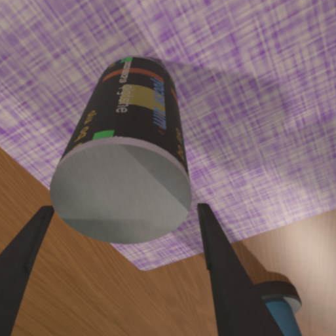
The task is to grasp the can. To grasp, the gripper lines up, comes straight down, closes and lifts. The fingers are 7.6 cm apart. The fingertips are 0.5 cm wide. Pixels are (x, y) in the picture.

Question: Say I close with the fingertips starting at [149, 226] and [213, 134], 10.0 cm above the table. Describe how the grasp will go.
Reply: It slips out as the fingers close.
